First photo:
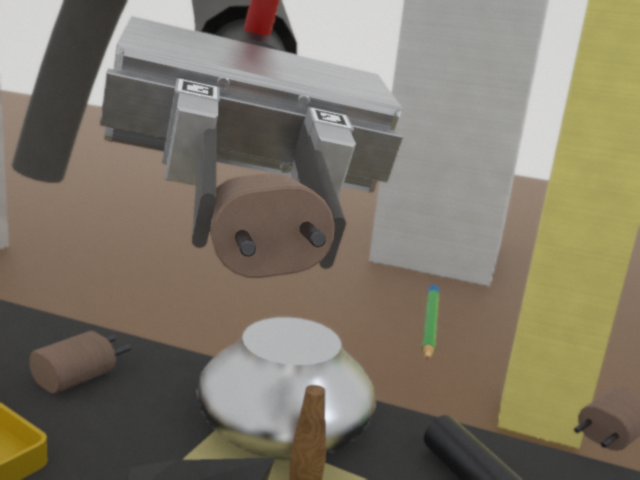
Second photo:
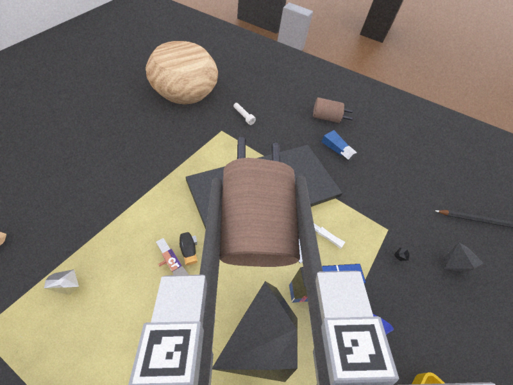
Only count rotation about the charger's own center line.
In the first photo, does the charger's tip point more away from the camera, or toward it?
Toward
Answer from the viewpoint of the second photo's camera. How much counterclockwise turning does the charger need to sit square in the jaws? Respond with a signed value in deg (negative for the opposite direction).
+17
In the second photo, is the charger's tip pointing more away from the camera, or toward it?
Away
